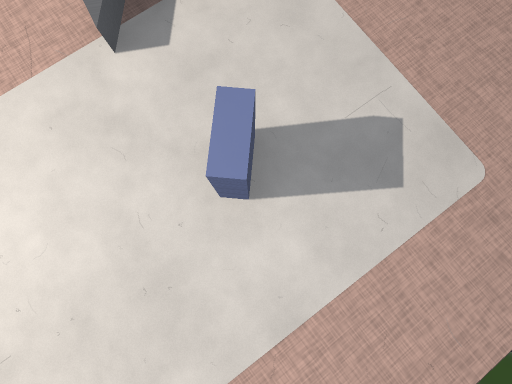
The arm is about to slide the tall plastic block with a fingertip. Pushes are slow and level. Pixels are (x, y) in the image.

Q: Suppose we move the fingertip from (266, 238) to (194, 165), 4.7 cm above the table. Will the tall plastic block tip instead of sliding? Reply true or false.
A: false
